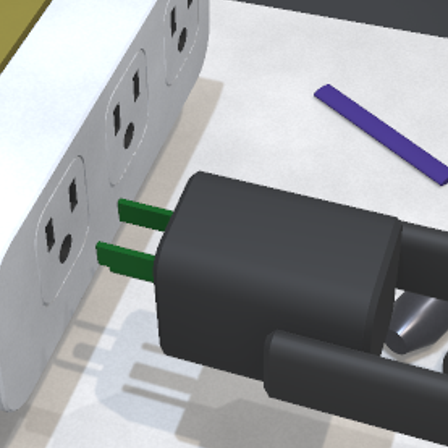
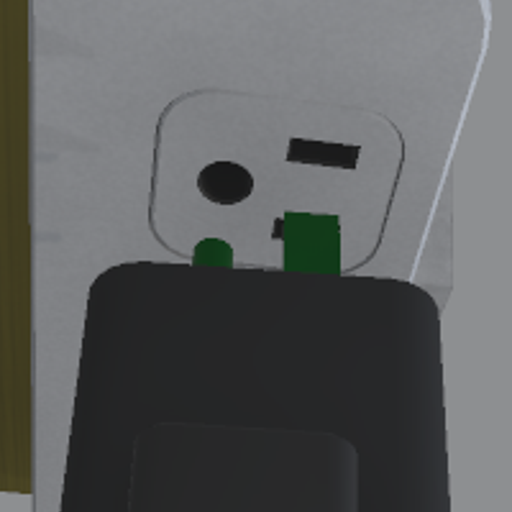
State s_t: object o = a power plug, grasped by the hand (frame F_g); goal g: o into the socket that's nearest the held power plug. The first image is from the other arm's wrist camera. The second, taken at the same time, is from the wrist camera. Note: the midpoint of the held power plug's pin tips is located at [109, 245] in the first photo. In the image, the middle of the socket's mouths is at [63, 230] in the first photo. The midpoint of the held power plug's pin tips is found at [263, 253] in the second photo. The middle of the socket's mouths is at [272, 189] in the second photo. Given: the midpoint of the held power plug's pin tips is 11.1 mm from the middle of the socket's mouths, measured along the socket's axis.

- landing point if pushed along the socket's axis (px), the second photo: [265, 188]
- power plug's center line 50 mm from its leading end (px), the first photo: [328, 300]

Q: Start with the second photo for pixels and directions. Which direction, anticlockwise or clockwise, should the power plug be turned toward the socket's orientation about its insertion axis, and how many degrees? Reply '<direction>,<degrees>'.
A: clockwise,4

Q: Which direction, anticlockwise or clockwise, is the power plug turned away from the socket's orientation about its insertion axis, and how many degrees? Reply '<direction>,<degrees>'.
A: anticlockwise,4

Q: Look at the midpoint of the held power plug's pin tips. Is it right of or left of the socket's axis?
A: left
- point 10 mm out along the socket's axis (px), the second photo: [270, 247]
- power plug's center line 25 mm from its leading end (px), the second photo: [256, 418]
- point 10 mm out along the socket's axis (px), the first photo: [105, 241]

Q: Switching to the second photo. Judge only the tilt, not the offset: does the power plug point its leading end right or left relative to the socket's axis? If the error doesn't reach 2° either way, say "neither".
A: neither
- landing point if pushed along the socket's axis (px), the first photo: [63, 233]

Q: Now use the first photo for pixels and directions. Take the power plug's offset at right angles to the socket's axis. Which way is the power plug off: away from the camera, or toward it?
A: away

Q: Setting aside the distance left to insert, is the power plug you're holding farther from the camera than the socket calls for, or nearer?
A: Farther
